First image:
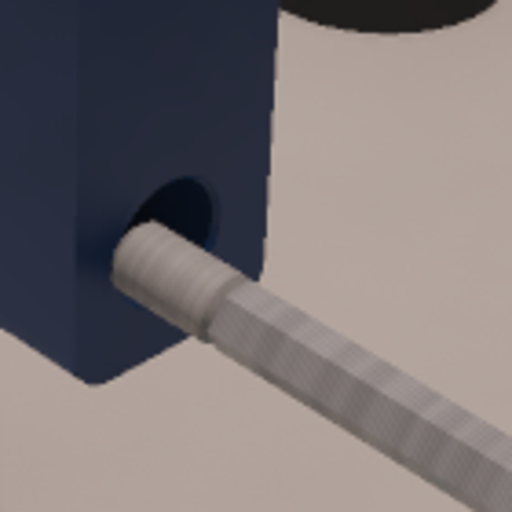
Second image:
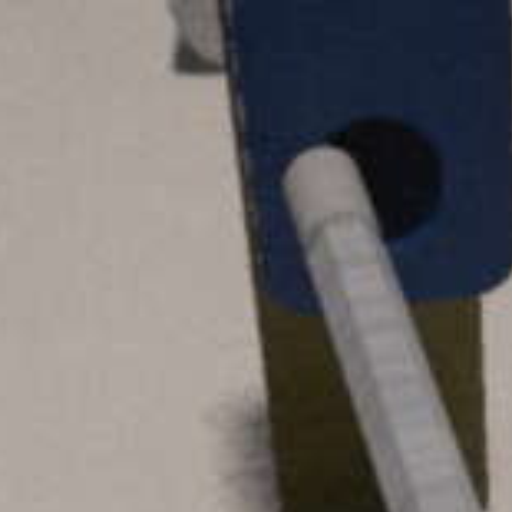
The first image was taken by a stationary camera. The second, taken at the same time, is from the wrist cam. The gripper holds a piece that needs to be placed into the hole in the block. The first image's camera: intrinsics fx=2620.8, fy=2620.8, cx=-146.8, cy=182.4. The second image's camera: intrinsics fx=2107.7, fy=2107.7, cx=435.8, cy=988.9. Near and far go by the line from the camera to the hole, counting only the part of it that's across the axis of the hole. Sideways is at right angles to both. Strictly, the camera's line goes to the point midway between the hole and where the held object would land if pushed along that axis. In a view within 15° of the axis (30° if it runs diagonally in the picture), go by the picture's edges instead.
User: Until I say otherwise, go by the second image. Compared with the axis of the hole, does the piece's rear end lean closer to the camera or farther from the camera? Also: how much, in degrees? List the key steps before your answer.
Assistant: Leading end at (319, 177)
50 mm back along its center line: (424, 479)
If it were straight, that would be at (368, 438)
The difference has a component of 54.8 px farther from the camera
At about 9.44 px/mm, that's 54.8 / 9.44 = 5.8 mm
Its rear end leans asin(5.8 / 50) = 7° that way, so its leading end points closer to the camera
Answer: 7° farther

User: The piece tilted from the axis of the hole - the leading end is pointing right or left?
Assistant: left

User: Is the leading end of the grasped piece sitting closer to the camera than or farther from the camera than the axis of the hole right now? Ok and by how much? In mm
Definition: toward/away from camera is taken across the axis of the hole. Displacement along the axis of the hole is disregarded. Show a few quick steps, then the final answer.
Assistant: The second image: leading end at (319, 177), hole at (378, 186)
The first image: leading end at (130, 251), hole at (168, 243)
Let g be the gap along the axis, d the offset away from the second image's camera, and s the offset to the right in the second image
s ≈ -5.9 mm
In the second image it looks -2.2 mm out along the axis: 0.45 g + 0.89 d + 0.02 s = -2.2
In the first image it looks -2.9 mm out along the axis: 0.81 g + 0.44 d + 0.38 s = -2.9
Solving: g = 0.6 mm, d = -2.7 mm
Answer: 2.7 mm closer

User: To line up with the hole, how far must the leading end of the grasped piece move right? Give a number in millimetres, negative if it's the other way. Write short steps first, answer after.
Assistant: Leading end at (319, 177), hole at (378, 186)
Gap along the axis ≈ 0.6 mm
Pushed straight in, it lands at (319, 174)
Its miss has a component of 55.5 px left
Scale that way ≈ 9.4 px/mm
Offset = 55.5 / 9.4 = 5.9 mm
Answer: 5.9

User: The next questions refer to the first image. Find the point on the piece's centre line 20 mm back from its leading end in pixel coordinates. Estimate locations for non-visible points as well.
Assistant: (282, 345)

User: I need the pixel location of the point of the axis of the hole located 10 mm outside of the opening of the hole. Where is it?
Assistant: (237, 283)

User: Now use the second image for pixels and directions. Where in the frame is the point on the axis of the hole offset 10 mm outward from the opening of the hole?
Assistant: (388, 231)

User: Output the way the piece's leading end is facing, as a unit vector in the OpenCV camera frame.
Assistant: [-0.22, -0.78, 0.58]

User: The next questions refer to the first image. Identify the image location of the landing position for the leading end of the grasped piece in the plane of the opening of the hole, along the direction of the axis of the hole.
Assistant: (126, 249)

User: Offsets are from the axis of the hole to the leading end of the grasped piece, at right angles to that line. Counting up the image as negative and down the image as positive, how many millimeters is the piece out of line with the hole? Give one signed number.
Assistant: +2.8 mm

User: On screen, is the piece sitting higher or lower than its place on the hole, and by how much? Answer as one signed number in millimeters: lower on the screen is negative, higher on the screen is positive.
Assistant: -2.8 mm
